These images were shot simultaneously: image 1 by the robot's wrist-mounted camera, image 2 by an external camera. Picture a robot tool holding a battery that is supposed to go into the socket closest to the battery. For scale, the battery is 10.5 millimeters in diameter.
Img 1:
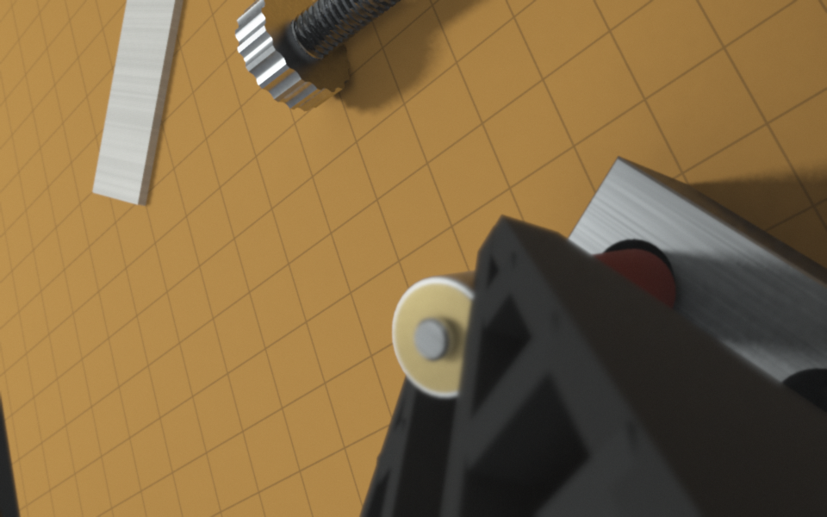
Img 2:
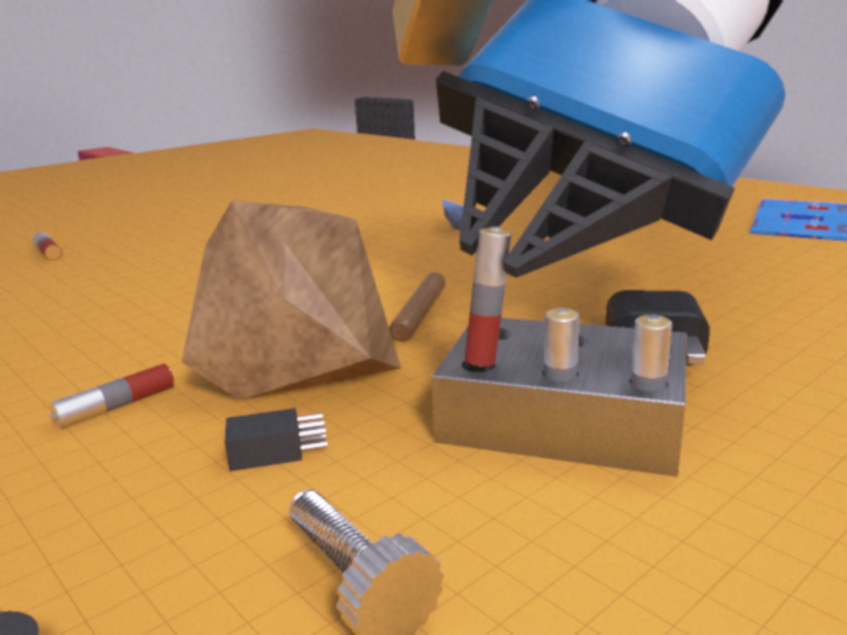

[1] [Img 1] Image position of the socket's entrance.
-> [631, 283]
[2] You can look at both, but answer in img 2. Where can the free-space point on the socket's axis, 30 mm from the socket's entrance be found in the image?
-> [476, 279]
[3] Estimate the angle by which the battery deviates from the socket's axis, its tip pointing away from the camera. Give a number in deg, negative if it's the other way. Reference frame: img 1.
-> 3
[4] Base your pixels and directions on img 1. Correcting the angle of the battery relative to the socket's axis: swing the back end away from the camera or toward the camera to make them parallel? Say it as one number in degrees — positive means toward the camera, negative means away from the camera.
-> -3
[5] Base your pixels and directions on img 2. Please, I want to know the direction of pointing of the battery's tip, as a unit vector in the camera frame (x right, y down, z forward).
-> [-0.09, 0.95, 0.30]
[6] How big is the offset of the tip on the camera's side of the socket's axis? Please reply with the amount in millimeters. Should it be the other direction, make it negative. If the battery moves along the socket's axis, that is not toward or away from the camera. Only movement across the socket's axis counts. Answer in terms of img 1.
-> 1.1
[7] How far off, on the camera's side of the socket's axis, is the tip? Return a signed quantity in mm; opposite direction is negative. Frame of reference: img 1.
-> 1.1
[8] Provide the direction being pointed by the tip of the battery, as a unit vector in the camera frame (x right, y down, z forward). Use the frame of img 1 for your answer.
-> [0.60, -0.06, 0.80]
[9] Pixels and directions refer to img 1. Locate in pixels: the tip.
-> [635, 290]
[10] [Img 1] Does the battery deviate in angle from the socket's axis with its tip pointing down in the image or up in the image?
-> up
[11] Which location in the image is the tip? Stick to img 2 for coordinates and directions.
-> [479, 361]
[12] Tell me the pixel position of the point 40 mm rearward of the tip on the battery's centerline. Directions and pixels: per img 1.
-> [463, 331]
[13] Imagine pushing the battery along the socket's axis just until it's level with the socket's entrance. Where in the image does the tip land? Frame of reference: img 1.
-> [638, 290]
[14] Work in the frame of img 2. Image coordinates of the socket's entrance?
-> [478, 365]
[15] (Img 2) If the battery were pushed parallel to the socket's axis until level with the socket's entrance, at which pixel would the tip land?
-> [479, 363]
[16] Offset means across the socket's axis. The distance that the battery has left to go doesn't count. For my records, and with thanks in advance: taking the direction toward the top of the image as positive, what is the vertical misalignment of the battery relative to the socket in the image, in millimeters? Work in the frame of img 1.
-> -0.8 mm
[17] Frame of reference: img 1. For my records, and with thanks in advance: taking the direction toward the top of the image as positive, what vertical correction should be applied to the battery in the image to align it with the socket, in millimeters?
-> +0.8 mm
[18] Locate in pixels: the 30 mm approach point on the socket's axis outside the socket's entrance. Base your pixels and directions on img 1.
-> [506, 266]
